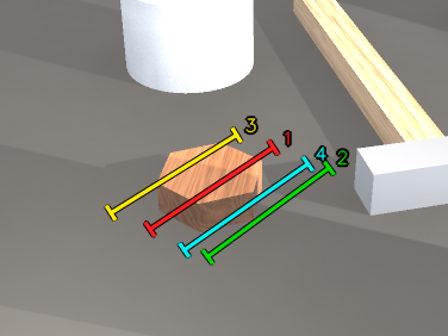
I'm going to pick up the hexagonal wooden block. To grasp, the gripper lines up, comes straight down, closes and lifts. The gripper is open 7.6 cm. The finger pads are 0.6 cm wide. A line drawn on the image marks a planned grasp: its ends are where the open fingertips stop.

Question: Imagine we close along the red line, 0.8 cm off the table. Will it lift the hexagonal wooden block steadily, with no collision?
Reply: Yes
